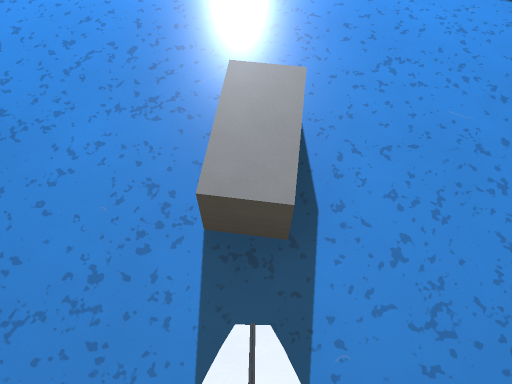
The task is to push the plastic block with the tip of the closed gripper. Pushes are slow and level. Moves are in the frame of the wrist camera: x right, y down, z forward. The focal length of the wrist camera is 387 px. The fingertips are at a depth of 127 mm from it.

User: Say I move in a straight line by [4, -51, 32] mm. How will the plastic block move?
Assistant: It slides along with almost no turn.

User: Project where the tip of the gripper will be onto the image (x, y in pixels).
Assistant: [263, 184]

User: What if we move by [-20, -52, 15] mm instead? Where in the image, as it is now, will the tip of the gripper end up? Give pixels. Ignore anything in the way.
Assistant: [198, 182]

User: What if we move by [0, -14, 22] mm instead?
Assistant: [253, 279]

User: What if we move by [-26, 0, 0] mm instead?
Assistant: [172, 338]

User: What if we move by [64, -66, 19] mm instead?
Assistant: [424, 144]
